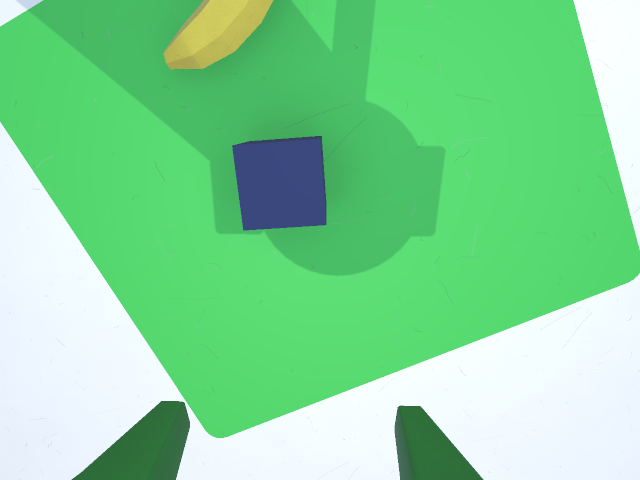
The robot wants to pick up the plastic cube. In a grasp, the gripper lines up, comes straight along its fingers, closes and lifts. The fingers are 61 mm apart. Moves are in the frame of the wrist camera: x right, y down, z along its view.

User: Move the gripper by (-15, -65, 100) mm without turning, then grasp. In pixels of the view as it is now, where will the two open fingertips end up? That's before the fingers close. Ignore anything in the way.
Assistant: (220, 214) and (332, 215)

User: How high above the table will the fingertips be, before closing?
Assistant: 38 mm

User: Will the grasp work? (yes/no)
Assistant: yes

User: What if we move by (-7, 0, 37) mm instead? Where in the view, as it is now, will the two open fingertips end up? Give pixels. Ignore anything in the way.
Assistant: (200, 371) and (358, 374)

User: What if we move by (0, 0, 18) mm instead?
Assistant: (205, 389) and (385, 393)

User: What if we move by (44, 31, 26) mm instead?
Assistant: (332, 468) and (504, 472)

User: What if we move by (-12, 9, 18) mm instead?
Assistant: (169, 416) and (349, 420)

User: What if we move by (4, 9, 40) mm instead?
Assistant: (231, 392) and (387, 396)

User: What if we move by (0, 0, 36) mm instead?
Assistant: (218, 372) and (377, 375)
